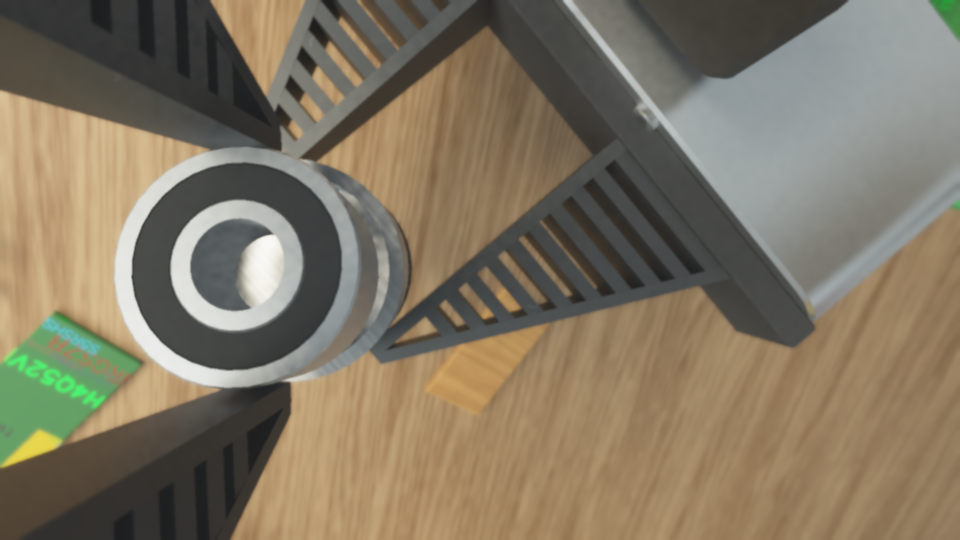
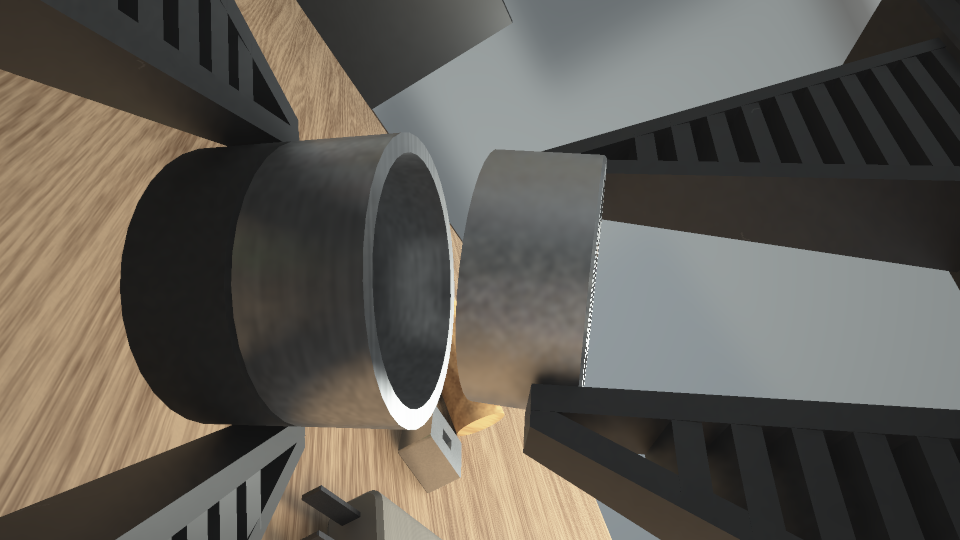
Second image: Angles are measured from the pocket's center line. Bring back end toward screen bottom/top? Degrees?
Toward screen top, 7°
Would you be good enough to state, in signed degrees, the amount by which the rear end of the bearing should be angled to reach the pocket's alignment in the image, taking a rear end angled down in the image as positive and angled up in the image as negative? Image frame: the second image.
-7°
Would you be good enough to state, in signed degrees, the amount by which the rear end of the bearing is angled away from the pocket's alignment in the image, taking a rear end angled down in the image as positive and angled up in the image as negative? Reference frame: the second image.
+7°
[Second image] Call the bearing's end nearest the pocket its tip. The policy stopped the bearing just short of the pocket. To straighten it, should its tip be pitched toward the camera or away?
Its tip should be pitched toward the camera.
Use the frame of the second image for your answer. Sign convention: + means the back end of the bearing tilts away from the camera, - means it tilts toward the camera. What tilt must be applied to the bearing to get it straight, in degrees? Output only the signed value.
+2
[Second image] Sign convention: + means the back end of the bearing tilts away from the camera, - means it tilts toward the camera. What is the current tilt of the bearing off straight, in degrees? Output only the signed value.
-2
